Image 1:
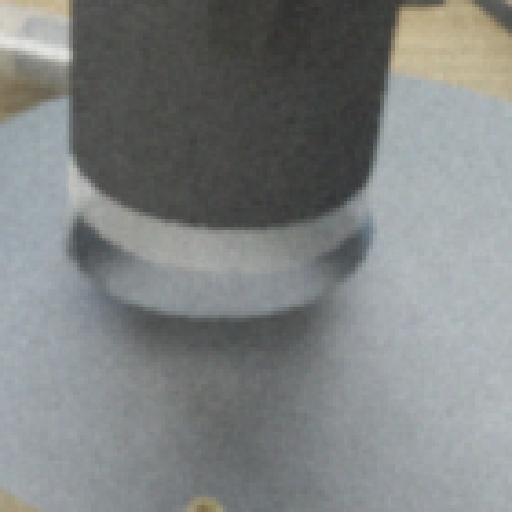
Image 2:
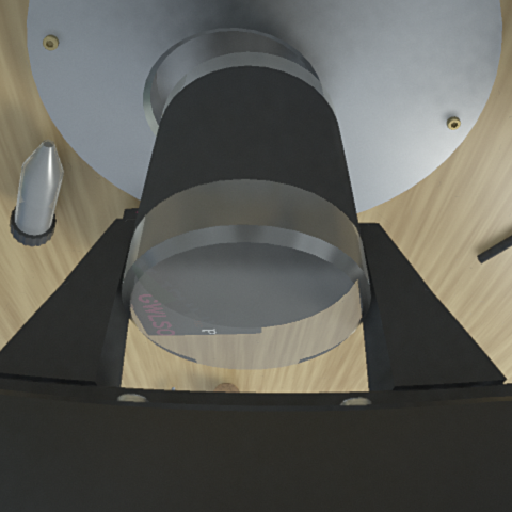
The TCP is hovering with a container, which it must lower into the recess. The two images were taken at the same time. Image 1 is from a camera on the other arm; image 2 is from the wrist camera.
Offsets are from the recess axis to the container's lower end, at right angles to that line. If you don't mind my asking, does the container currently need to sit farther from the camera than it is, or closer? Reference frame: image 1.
farther
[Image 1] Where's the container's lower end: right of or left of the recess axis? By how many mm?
right, 0.2 mm
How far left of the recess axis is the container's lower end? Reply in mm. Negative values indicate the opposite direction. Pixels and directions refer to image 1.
-0.2
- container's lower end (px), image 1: [217, 193]
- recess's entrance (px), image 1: [215, 220]
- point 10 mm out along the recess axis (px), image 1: [216, 172]
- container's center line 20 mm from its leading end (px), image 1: [226, 89]
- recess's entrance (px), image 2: [233, 108]
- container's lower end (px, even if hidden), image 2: [249, 126]
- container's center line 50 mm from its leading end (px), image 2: [246, 260]
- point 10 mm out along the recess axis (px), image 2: [231, 128]
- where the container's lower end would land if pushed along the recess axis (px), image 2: [249, 107]
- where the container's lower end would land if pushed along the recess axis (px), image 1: [216, 237]
